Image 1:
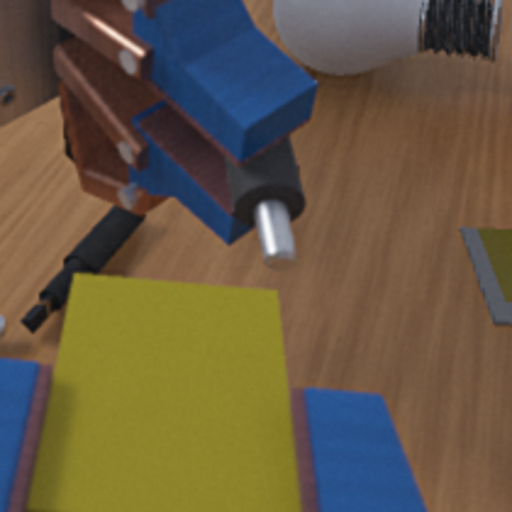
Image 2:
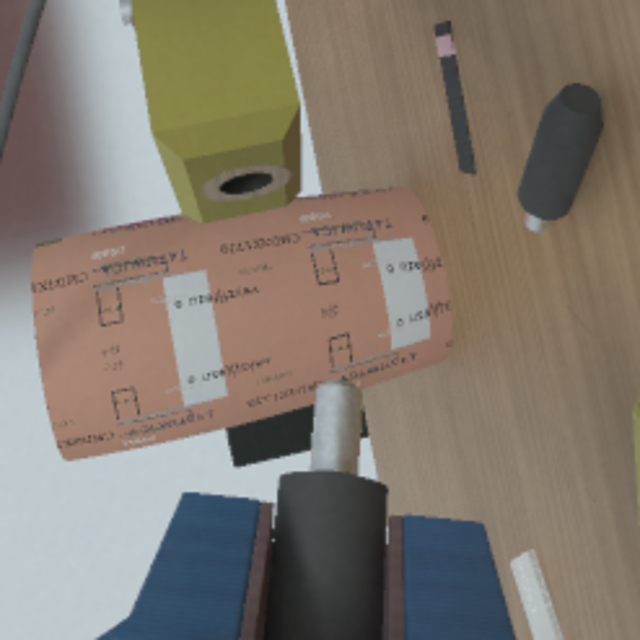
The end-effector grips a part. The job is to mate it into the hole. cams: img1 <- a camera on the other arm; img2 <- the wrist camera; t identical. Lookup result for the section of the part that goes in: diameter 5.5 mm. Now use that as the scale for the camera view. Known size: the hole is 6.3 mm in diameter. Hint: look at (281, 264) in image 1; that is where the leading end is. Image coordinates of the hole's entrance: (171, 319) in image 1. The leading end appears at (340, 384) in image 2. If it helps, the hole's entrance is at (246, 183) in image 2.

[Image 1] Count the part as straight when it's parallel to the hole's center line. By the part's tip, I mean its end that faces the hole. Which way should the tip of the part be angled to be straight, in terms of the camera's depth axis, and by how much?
Toward the camera, 18°

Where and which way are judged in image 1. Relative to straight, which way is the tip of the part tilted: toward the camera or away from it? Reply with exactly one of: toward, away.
away

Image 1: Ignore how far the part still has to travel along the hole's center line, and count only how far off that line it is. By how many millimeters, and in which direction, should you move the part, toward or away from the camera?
8 mm toward the camera

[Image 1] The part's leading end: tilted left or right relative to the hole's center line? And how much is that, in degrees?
Right, 6 degrees

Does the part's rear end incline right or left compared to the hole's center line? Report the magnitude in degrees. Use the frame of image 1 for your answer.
Left, 6 degrees

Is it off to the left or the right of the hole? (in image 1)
right

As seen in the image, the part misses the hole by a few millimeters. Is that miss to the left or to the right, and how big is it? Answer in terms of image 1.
To the right, 16 mm
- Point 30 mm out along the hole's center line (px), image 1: (178, 189)
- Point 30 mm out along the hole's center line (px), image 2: (303, 467)
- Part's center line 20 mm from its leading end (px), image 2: (327, 573)
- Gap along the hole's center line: 21 mm
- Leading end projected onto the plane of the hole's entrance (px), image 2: (302, 218)
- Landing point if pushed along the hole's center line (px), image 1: (293, 366)

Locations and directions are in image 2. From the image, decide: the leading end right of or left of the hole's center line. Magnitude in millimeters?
Right, 6 mm
